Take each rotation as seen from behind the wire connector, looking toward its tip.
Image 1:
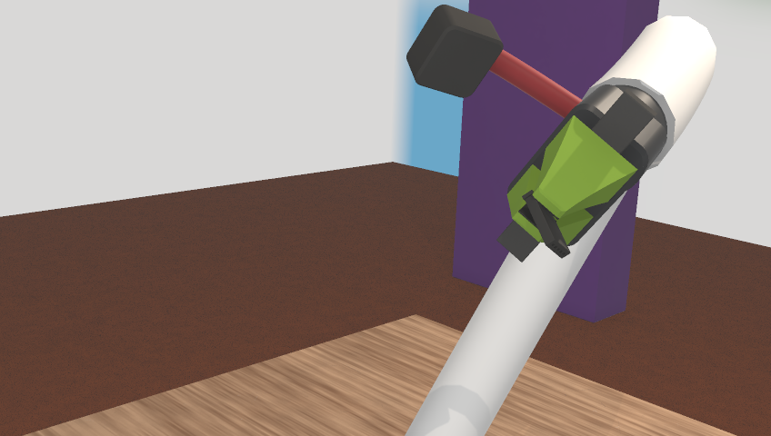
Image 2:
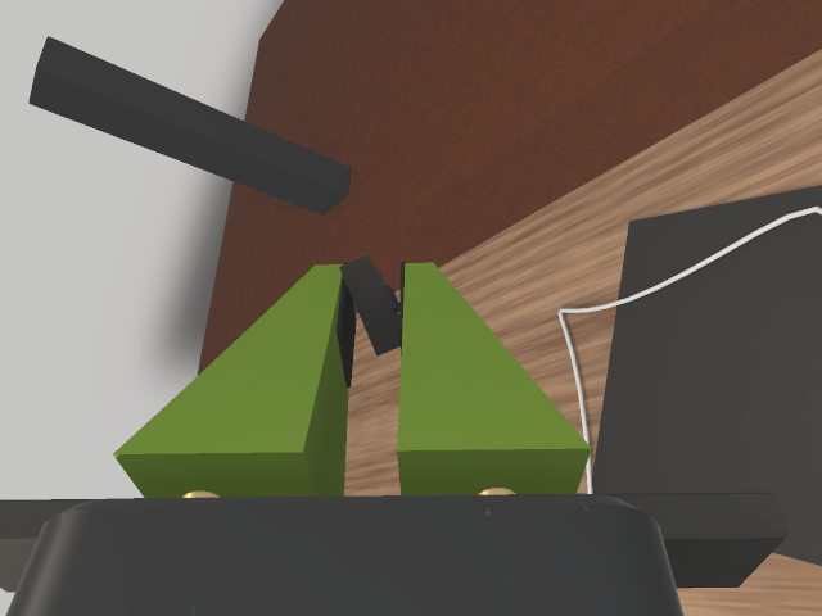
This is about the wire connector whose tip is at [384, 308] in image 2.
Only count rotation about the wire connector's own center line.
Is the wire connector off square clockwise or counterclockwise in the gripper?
Counterclockwise

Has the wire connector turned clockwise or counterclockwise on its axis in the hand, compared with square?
Counterclockwise
